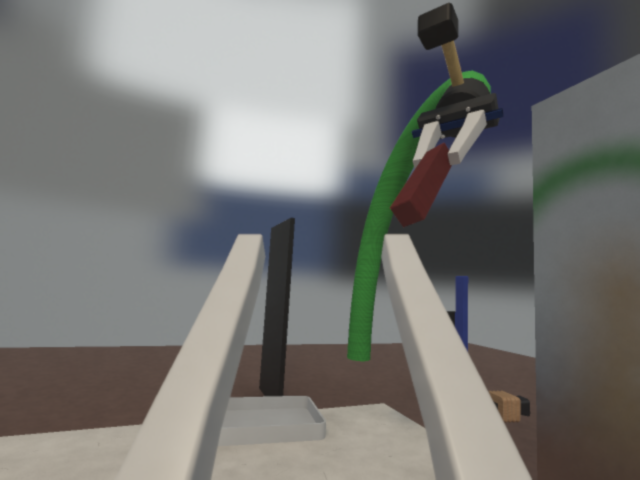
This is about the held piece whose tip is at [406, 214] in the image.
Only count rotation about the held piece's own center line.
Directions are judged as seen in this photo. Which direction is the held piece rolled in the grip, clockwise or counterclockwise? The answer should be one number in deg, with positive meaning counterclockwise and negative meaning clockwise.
17
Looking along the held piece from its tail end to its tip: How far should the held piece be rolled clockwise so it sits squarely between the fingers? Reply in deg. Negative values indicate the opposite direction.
-17
